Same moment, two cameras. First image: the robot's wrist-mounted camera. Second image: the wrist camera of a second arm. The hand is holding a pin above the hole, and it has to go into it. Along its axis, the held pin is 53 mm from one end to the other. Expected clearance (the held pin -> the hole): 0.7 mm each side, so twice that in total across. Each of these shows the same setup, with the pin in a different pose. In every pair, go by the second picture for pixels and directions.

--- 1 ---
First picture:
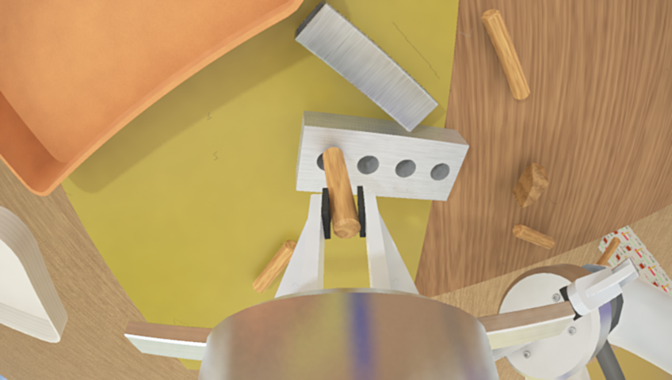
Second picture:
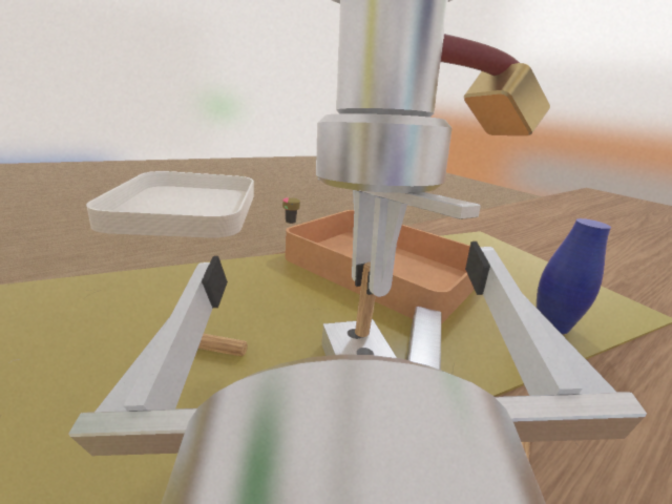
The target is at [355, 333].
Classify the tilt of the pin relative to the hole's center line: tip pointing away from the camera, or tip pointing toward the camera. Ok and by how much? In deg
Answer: 0 degrees
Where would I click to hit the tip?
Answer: [362, 333]
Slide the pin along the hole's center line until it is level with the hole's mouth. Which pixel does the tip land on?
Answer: [361, 334]

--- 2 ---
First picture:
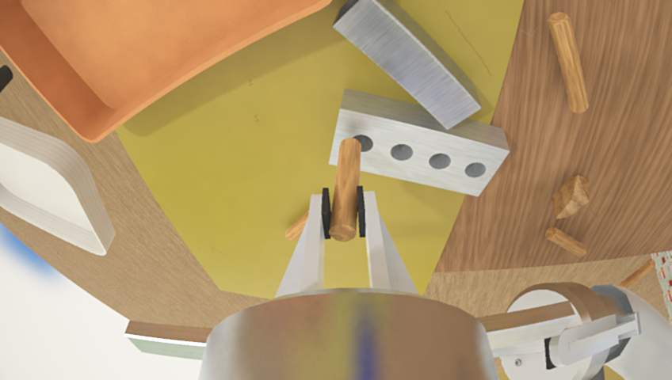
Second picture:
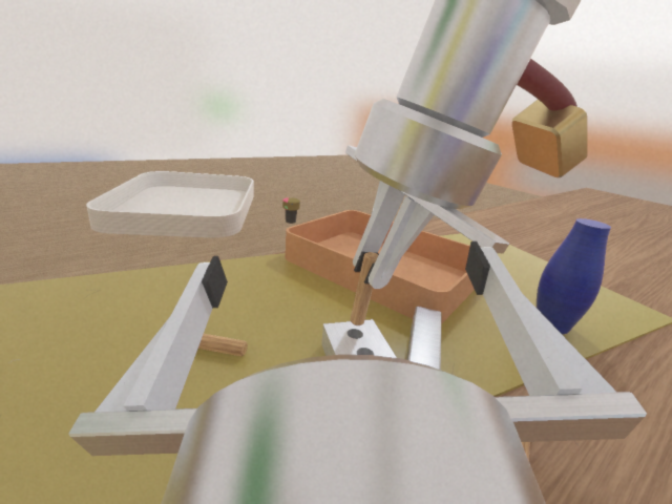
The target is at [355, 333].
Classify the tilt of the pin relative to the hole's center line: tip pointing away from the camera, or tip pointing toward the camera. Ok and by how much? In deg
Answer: 1 degree away
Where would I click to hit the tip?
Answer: [356, 322]
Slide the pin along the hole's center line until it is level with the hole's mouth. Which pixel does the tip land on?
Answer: [355, 328]

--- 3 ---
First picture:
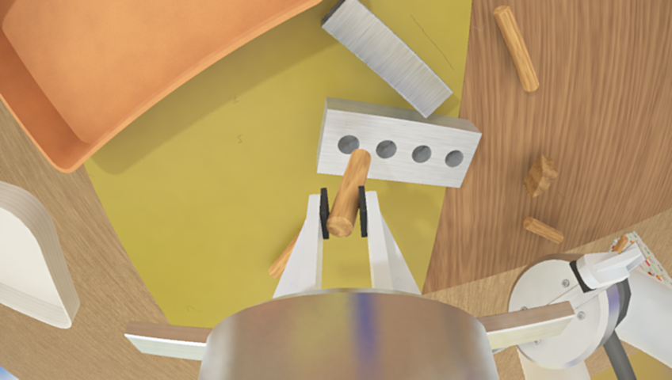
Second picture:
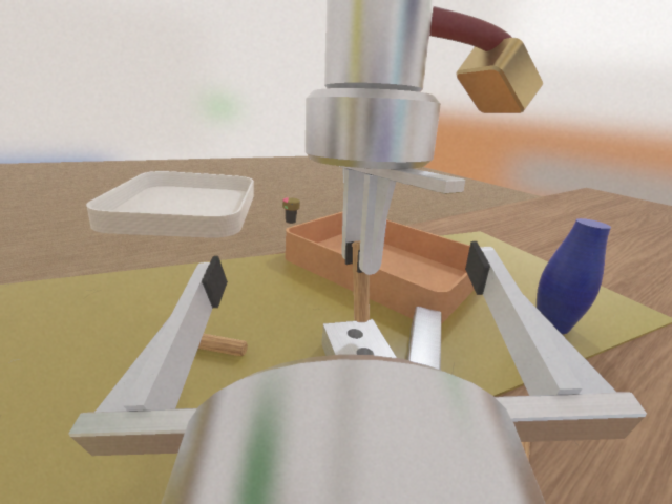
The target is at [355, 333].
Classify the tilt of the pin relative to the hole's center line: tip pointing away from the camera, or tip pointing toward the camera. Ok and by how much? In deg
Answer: 14 degrees toward
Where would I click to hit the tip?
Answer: [361, 320]
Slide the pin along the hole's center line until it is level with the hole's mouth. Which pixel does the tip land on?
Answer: [359, 337]

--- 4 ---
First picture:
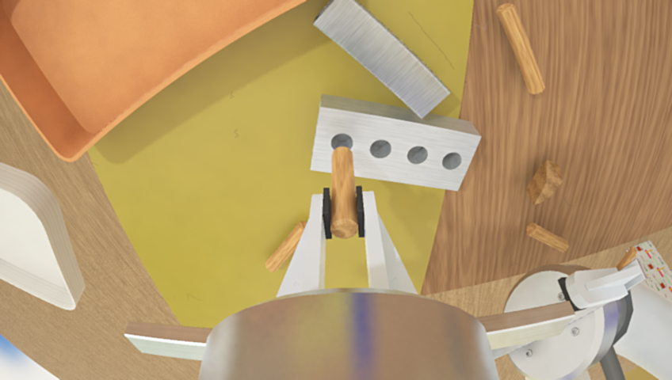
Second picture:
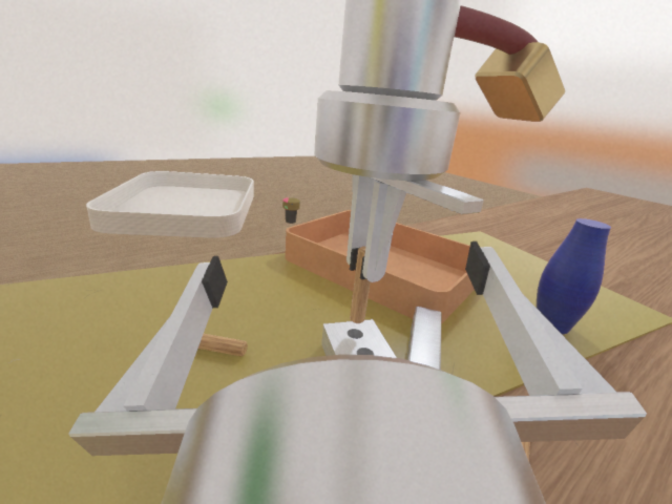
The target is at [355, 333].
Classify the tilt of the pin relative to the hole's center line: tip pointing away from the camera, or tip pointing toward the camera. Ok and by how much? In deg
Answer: 0 degrees
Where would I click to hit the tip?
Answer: [356, 320]
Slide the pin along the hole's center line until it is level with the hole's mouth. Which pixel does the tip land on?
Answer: [355, 333]

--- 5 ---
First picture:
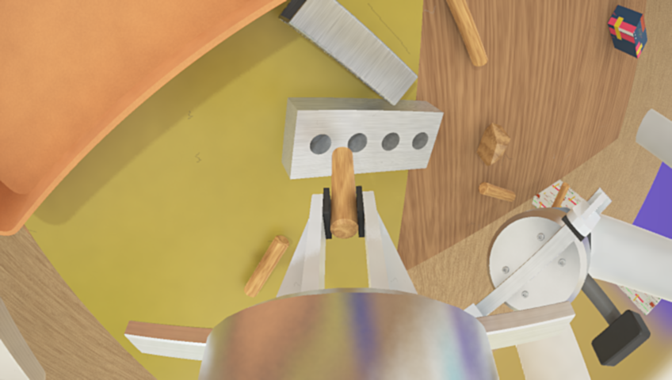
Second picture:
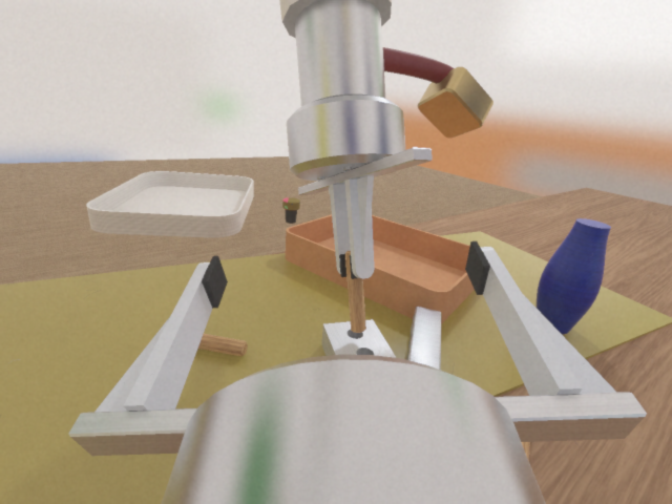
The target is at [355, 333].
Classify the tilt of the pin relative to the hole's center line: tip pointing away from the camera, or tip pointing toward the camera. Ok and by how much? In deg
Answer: 19 degrees toward
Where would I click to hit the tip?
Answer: [358, 330]
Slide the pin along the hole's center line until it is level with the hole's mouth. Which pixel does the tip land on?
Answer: [357, 341]
